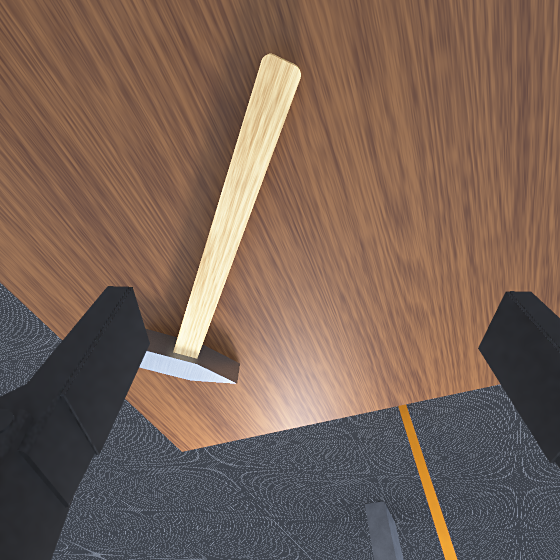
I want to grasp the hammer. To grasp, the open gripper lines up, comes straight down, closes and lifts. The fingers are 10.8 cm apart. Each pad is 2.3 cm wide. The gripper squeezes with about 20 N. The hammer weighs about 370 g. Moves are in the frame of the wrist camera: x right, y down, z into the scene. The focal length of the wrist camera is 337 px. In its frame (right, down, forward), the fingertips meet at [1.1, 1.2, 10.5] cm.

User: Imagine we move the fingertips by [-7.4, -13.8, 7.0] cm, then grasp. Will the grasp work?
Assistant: No
